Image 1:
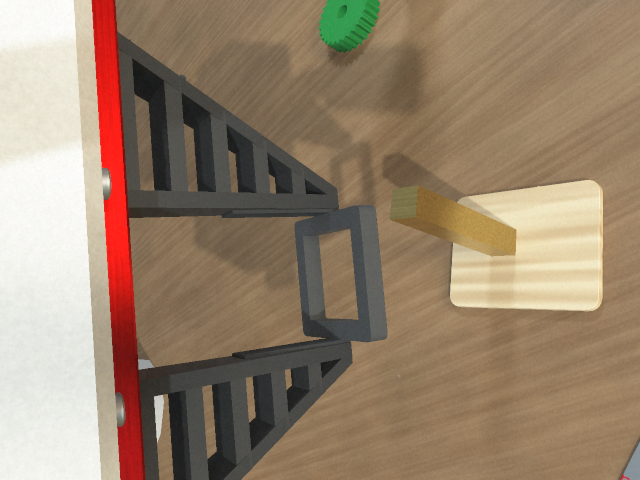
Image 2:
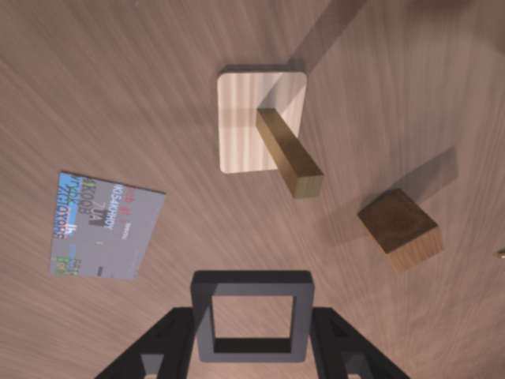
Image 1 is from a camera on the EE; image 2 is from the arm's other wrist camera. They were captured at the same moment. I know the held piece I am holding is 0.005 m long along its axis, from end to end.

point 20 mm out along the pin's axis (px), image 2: (334, 227)
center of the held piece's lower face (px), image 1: (345, 274)

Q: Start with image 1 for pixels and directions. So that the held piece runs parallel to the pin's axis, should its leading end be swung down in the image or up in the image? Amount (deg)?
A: 16.1° down

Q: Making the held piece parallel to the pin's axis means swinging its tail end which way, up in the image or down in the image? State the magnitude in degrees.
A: 16.1° up
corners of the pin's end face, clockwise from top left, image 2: (298, 177), (324, 175), (318, 196), (294, 199)
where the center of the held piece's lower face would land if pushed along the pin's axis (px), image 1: (430, 294)
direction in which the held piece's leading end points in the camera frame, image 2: [0.00, -0.43, 0.90]

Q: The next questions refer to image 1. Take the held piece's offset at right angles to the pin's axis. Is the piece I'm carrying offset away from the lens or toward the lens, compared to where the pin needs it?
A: It's offset toward the lens.

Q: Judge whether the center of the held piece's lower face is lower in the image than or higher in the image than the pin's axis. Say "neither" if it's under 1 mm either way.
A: lower

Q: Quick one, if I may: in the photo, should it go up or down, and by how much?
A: Up, 22.8 mm
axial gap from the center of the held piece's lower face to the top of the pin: 34.4 mm

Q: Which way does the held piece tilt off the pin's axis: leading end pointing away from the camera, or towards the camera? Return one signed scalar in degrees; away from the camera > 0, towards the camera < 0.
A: -8.2

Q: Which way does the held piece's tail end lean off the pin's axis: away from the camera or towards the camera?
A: away
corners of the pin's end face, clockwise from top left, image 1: (392, 189), (417, 185), (415, 216), (389, 219)
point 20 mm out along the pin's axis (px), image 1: (359, 184)
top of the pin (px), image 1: (403, 202)
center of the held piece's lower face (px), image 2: (252, 311)
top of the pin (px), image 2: (308, 187)
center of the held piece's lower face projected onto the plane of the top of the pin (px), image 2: (231, 221)

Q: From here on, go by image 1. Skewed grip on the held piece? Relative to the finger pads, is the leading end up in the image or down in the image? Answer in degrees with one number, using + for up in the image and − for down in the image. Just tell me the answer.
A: 0.0
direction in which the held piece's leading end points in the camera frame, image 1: [0.85, -0.04, 0.52]

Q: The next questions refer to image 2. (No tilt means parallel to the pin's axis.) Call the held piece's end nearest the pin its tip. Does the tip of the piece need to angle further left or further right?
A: Further left

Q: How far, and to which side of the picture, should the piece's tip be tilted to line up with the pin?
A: 7.4° to the left
